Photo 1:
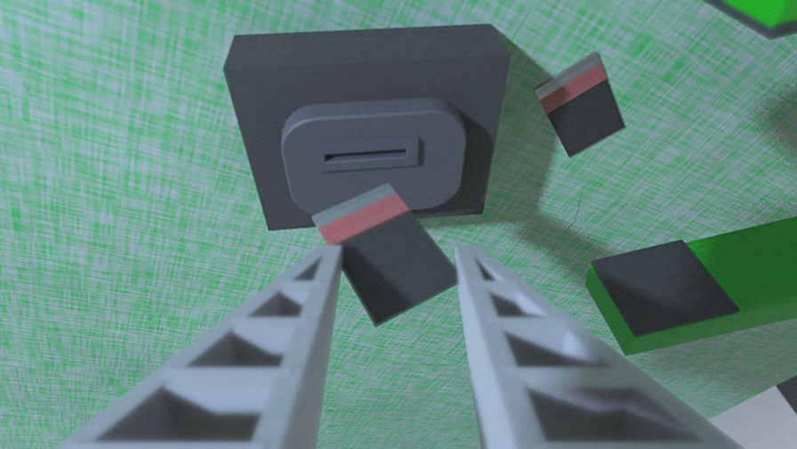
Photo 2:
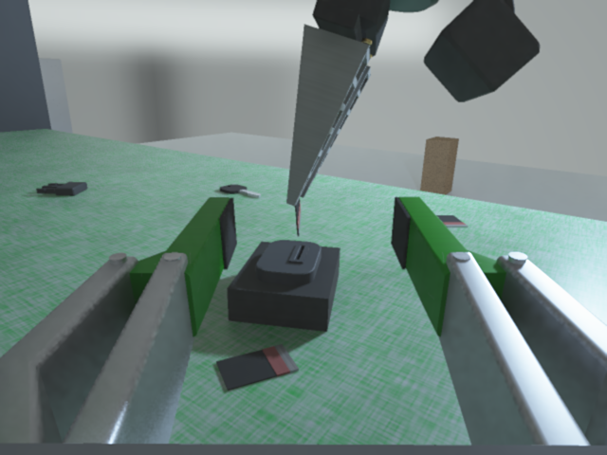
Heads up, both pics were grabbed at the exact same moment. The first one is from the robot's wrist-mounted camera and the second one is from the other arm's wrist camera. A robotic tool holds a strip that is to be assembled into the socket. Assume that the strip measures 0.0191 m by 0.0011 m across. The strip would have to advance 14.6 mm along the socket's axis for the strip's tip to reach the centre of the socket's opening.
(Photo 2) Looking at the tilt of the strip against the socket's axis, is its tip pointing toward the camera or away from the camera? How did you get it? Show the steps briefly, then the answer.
If it were straight, the strip would be seen about 71° from end-on
It's seen about 49° from end-on
Its tail end leans 71 - 49 = 22° toward the camera, so its tip points away from the camera
Final answer: away

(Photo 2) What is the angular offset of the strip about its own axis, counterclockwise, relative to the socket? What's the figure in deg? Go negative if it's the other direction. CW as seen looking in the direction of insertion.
6

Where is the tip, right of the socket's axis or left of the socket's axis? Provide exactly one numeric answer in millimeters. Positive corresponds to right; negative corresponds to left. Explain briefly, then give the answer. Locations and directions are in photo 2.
Tip at (299, 224), socket at (300, 252)
Gap along the axis ≈ 14.6 mm
Pushed straight in, it lands at (298, 248)
Its miss has a component of 1.1 px left
Scale that way ≈ 1.76 px/mm
Offset = 1.1 / 1.76 = 0.6 mm
Final answer: -0.6

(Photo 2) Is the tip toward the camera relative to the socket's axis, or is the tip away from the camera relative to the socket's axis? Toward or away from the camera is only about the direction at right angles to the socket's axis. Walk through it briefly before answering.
Photo 2: tip at (299, 224), socket at (300, 252)
Photo 1: tip at (351, 200), socket at (366, 156)
Let g be the gap along the axis, d the offset away from photo 2's camera, and s the offset to the right in photo 2
s ≈ -0.6 mm
In photo 2 it looks 15.3 mm out along the axis: 0.92 g + 0.39 d = 15.3
In photo 1 it looks -4.5 mm across the axis (right is positive): -0.99 d - 0.13 s = -4.5
Solving: g = 14.7 mm, d = 4.6 mm
Final answer: away

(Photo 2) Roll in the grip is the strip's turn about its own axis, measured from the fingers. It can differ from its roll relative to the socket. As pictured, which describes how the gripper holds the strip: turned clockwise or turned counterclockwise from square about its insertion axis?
It's held turned counterclockwise from square.

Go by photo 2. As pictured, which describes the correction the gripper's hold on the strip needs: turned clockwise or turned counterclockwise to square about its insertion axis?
It needs to be turned clockwise.

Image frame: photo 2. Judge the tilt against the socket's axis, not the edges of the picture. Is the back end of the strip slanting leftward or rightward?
It slants leftward.
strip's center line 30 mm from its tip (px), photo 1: (418, 297)
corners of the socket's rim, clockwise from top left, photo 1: (324, 155), (406, 149), (406, 156), (325, 162)
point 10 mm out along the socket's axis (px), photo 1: (369, 181)
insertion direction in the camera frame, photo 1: [-0.11, -0.70, 0.71]
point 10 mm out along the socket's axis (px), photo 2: (300, 235)
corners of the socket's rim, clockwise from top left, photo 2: (301, 245), (304, 245), (298, 259), (294, 259)
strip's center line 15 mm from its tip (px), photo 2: (297, 203)
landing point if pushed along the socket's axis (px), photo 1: (348, 161)
